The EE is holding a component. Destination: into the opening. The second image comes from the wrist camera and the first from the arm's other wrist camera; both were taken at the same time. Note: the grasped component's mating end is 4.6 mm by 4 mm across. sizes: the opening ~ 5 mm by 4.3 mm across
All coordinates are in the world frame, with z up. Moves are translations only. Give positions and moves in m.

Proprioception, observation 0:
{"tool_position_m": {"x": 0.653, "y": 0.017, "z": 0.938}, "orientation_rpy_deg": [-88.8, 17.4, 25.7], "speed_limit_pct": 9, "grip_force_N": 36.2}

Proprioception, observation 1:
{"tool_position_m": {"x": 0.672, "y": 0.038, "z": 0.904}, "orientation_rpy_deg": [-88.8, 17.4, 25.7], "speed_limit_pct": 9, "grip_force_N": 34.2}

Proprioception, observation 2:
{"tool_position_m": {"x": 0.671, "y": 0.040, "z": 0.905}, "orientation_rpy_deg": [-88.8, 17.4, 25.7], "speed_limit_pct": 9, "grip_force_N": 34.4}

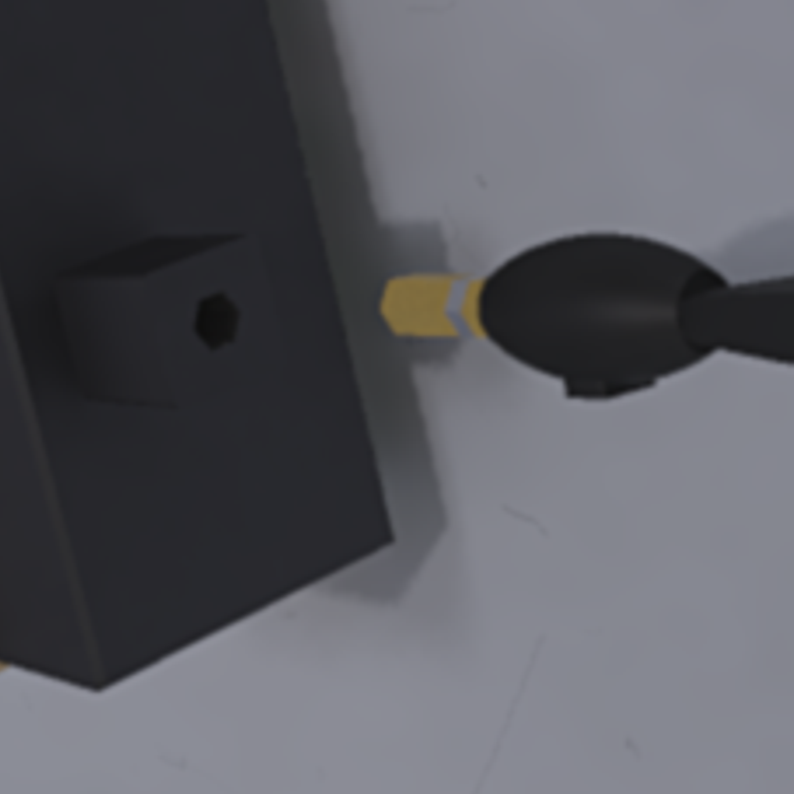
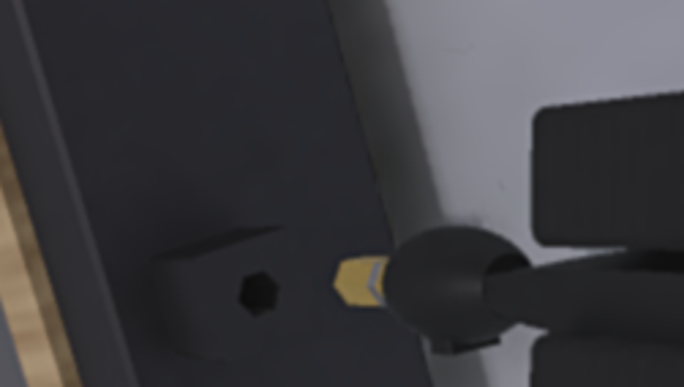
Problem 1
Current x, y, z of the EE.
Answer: {"x": 0.671, "y": 0.040, "z": 0.905}
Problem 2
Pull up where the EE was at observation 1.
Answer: {"x": 0.672, "y": 0.038, "z": 0.904}
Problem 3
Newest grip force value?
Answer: 34.4 N
